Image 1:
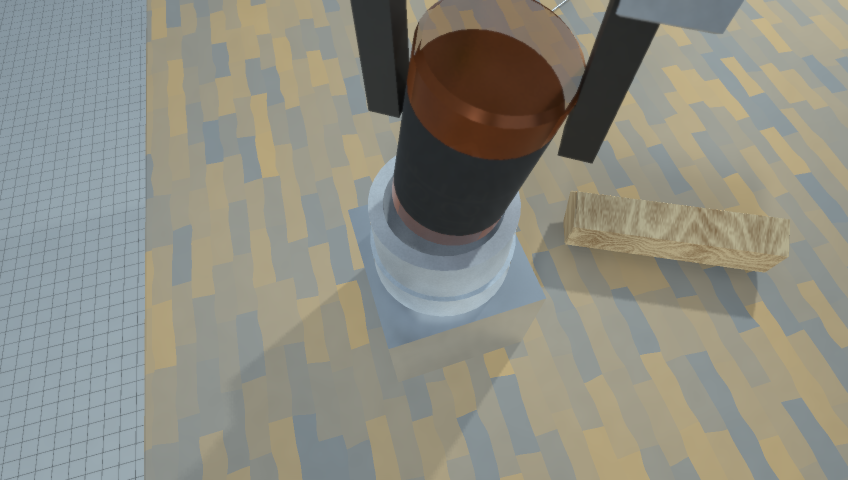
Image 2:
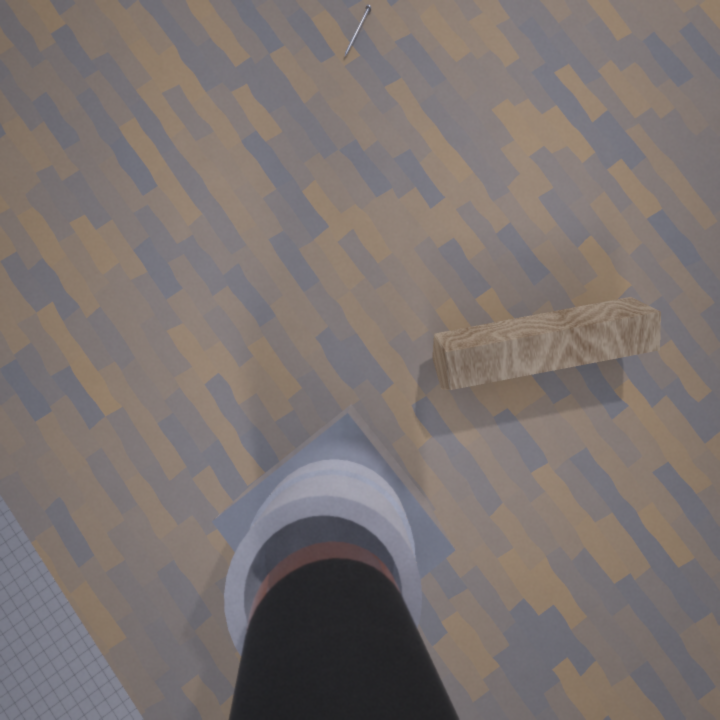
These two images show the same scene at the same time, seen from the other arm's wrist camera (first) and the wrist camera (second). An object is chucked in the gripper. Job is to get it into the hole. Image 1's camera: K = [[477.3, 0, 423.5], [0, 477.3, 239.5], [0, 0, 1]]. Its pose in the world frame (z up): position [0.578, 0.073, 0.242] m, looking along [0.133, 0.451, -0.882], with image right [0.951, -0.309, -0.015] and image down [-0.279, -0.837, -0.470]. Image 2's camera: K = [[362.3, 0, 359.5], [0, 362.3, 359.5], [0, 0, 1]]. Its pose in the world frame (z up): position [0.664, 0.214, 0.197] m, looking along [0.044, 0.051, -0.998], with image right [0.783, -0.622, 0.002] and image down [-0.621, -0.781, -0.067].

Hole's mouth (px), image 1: [444, 201]
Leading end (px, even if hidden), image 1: [447, 195]
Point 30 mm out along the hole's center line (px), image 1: [445, 153]
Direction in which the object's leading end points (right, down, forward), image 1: [-0.13, 0.38, 0.92]
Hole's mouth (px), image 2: [323, 596]
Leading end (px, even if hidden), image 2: [326, 614]
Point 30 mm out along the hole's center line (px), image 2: [309, 674]
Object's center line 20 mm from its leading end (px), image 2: [333, 670]
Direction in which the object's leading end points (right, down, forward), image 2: [-0.17, 0.03, 0.98]
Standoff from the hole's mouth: 7 mm
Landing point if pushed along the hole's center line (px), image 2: [328, 600]
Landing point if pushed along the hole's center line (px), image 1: [447, 204]

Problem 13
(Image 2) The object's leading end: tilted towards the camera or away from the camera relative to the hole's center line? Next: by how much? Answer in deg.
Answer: 1 degree towards

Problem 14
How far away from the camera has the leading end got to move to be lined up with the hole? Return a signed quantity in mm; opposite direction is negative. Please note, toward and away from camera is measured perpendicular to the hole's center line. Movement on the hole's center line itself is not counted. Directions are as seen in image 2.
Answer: -1

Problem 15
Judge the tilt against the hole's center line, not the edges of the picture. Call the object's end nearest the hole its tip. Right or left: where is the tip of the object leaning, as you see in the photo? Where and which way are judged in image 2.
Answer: left

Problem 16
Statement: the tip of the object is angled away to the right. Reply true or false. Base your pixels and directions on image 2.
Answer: false
